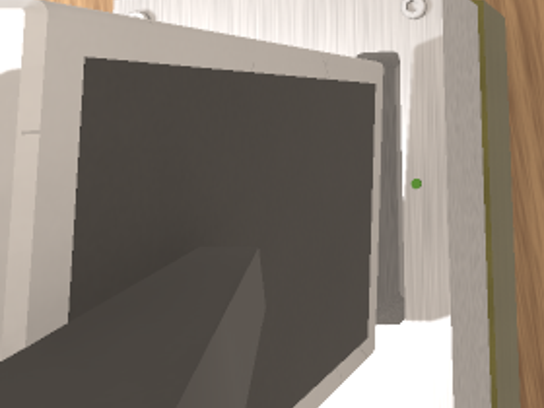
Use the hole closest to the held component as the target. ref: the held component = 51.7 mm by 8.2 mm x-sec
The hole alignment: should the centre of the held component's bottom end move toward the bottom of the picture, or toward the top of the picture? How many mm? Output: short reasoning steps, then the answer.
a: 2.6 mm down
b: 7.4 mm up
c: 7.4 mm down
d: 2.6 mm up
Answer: Tip at [358, 205], hole at [379, 185]
Gap along the axis ≈ 10.3 mm
Pushed straight in, it lands at [378, 199]
Its miss has a component of 13.6 px toward the bottom of the picture
Scale that way ≈ 5.19 px/mm
Offset = 13.6 / 5.19 = 2.6 mm
=> d
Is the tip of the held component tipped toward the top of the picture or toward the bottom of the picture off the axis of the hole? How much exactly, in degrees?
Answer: up, 2°
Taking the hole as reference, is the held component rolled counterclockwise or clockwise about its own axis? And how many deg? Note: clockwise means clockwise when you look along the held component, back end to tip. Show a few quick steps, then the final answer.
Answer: Across its tip, its midline runs from [353, 347] to [362, 67]
Matched to the hole, that would run from [362, 347] to [354, 67]
So it's rolled about 3° clockwise
=> clockwise, 3°
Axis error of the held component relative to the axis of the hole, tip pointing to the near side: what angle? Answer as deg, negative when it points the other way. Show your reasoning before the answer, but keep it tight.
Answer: Tip at [358, 205]
50 mm back along its center line: [201, 264]
If it were straight, that would be at [185, 249]
The difference has a component of 13.0 px to the near side
At about 8.95 px/mm, that's 13.0 / 8.95 = 1.5 mm
Its back end leans asin(1.5 / 50) = 2° that way, so its tip points to the far side
=> -2
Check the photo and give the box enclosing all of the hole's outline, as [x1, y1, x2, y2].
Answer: [354, 50, 405, 326]
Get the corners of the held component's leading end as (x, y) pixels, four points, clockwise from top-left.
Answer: [344, 66], [379, 67], [371, 347], [335, 347]
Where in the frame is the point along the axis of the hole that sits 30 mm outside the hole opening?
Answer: [309, 200]
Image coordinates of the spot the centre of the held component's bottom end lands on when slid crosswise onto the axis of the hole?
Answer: [358, 189]
